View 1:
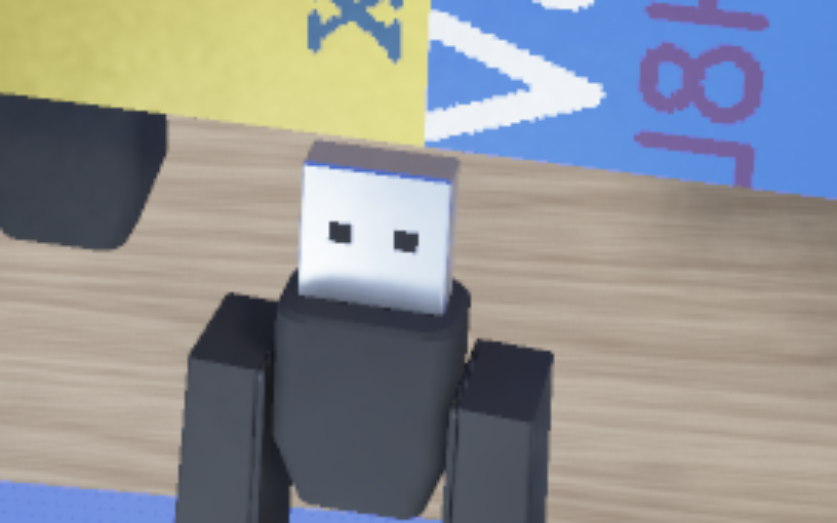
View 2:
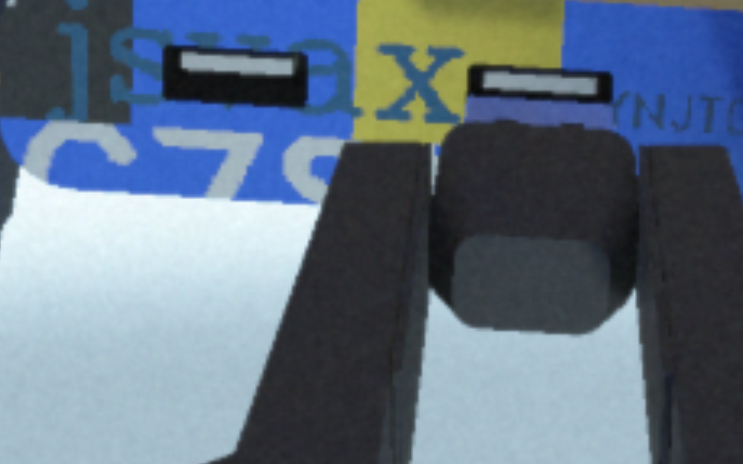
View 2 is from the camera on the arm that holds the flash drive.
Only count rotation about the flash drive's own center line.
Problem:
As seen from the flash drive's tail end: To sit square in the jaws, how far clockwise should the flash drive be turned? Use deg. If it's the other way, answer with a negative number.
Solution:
-3
